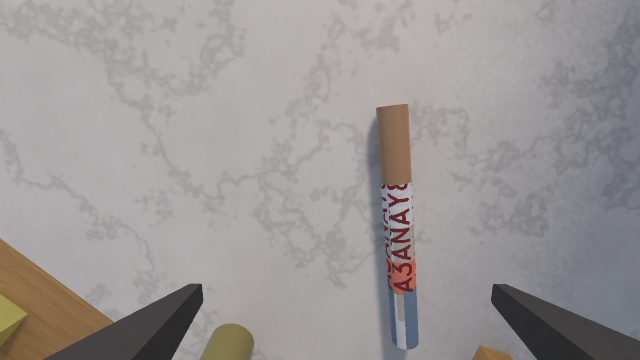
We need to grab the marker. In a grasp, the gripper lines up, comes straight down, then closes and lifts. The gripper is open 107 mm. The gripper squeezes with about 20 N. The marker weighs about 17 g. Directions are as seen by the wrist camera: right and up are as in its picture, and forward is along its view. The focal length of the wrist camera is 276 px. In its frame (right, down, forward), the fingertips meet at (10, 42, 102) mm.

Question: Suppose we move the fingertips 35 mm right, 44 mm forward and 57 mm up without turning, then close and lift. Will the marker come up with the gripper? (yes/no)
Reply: yes
